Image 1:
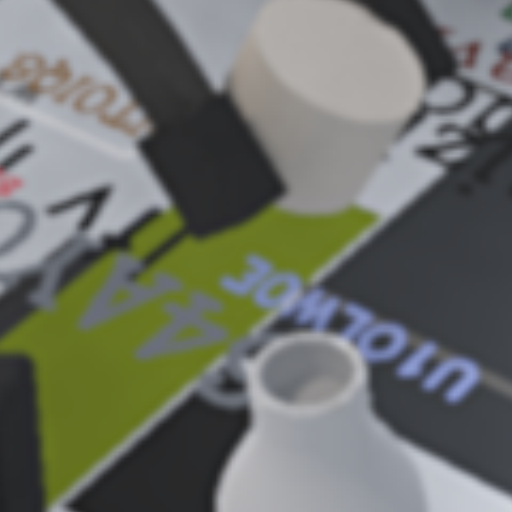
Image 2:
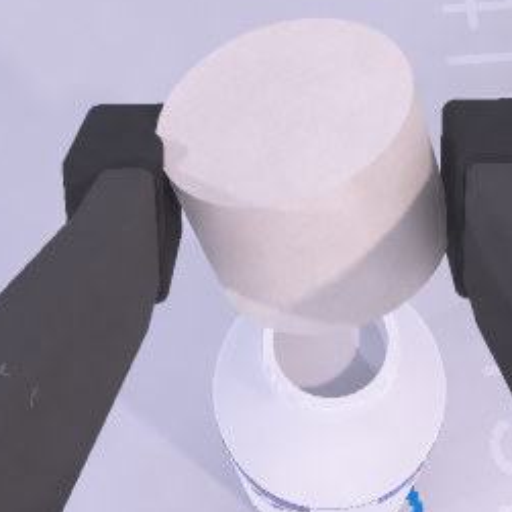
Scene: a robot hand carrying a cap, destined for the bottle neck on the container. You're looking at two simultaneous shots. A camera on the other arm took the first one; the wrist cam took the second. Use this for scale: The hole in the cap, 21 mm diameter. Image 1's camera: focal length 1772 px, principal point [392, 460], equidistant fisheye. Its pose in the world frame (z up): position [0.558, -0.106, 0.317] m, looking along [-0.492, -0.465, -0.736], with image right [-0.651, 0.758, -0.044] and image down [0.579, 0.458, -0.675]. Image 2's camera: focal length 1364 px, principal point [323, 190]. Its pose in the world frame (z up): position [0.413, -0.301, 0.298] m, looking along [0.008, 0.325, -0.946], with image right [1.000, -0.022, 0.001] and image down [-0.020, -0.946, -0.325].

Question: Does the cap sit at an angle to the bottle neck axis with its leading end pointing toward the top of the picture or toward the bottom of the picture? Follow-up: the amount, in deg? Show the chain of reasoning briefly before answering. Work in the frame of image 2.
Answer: Leading end at [332, 238]
10 mm back along its center line: [308, 175]
If it were straight, that would be at [333, 209]
The difference has a component of 37.5 px toward the top of the picture
At about 9.39 px/mm, that's 37.5 / 9.39 = 4.0 mm
Its upper end leans asin(4.0 / 10) = 24° that way, so its leading end points toward the bottom of the picture
Final answer: down, 24°
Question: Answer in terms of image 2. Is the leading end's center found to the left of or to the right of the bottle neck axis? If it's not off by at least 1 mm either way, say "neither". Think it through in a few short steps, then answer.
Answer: Leading end at [332, 238], bottle neck at [330, 340]
Gap along the axis ≈ 46.5 mm
Pushed straight on, it lands at [330, 336]
Its miss has a component of 0.2 px left
Scale that way ≈ 7.2 px/mm
Offset = 0.2 / 7.2 = 0.0 mm
Final answer: neither
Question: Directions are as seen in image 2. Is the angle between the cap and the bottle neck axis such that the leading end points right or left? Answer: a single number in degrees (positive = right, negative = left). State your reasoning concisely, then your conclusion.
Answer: Leading end at [332, 238]
10 mm back along its center line: [308, 175]
If it were straight, that would be at [333, 209]
The difference has a component of 25.1 px left
At about 9.93 px/mm, that's 25.1 / 9.93 = 2.5 mm
Its upper end leans asin(2.5 / 10) = 14° that way, so its leading end points right
Final answer: +14
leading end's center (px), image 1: [286, 149]
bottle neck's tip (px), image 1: [307, 371]
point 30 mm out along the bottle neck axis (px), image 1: [291, 232]
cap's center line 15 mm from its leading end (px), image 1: [327, 78]
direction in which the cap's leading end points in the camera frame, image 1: [-0.43, 0.55, 0.72]
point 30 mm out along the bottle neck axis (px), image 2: [332, 284]
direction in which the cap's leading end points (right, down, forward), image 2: [0.25, 0.66, 0.70]
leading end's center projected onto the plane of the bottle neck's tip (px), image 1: [310, 373]
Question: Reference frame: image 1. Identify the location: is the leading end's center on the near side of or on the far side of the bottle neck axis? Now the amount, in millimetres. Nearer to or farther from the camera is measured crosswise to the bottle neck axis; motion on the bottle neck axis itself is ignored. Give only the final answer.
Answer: near side, 0.5 mm
